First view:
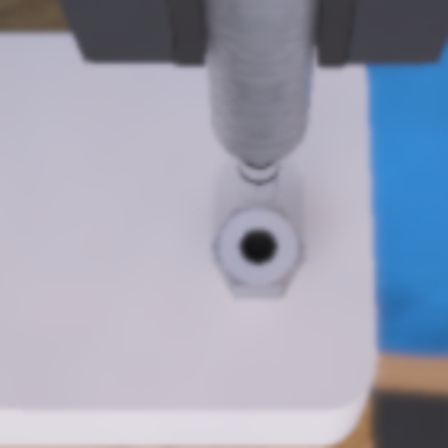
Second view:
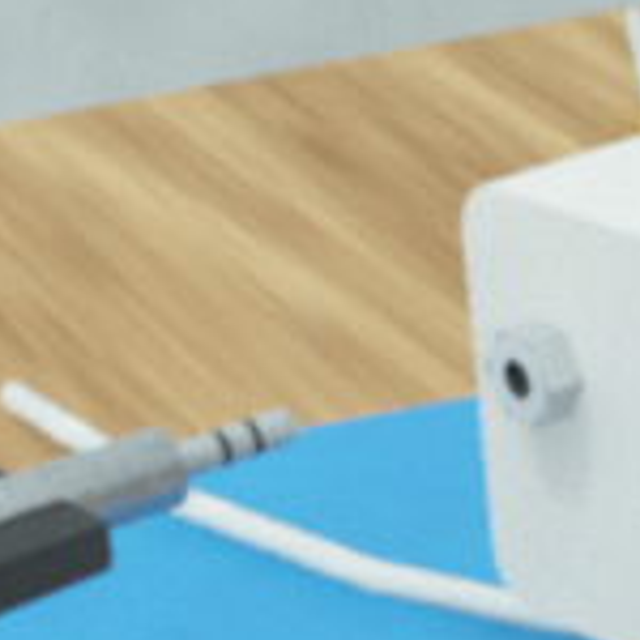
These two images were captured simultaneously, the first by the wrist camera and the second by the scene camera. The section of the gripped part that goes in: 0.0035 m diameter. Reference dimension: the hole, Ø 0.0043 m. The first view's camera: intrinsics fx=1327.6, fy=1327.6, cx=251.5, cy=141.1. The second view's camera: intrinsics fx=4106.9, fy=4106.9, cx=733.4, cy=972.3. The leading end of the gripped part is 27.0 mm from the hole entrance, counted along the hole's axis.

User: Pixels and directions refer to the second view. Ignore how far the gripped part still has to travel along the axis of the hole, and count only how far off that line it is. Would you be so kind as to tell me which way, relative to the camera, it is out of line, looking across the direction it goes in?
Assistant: Toward the camera
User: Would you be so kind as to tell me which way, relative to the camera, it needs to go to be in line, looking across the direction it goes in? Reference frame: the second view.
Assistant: Away from the camera
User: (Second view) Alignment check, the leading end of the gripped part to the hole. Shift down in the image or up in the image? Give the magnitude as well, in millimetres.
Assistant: down, 3.0 mm
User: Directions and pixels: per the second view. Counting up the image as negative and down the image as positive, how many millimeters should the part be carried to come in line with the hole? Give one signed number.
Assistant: +3.0 mm
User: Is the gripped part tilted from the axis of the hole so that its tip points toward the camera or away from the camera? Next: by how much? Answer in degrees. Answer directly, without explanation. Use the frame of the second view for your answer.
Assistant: 0°
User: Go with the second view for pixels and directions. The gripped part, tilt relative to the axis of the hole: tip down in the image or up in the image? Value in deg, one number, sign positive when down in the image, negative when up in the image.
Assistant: 0
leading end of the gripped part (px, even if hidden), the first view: (258, 183)
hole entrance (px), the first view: (258, 246)
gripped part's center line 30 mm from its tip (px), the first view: (261, 22)
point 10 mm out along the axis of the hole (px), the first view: (258, 214)
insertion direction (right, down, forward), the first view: [0.00, 0.40, 0.92]
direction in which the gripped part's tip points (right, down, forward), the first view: [0.00, 0.40, 0.92]
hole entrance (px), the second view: (517, 379)
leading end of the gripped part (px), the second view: (289, 424)
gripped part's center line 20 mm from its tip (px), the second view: (111, 485)
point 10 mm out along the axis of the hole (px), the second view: (436, 407)
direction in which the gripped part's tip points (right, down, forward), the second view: [0.76, -0.35, 0.55]
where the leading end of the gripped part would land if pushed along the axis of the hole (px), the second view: (515, 347)
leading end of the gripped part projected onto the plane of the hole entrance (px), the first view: (257, 276)
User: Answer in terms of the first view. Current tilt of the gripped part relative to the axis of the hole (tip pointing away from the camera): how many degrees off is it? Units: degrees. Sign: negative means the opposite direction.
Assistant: 0
